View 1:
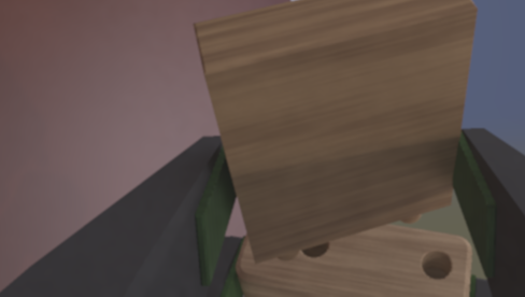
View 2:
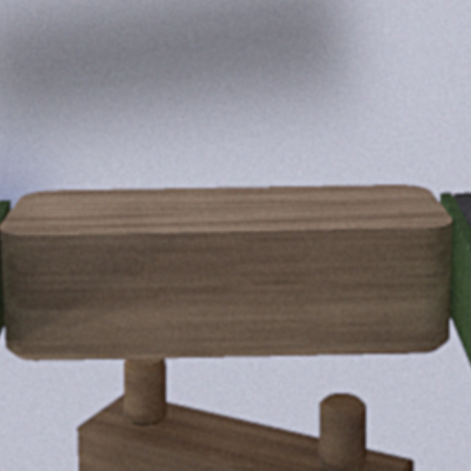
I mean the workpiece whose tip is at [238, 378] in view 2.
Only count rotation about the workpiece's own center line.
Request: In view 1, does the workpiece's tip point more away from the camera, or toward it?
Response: away
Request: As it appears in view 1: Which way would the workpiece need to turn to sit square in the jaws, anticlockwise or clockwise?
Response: clockwise
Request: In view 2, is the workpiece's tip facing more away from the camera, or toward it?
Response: toward
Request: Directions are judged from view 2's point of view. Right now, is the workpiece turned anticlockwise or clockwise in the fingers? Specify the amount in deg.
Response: clockwise, 16°
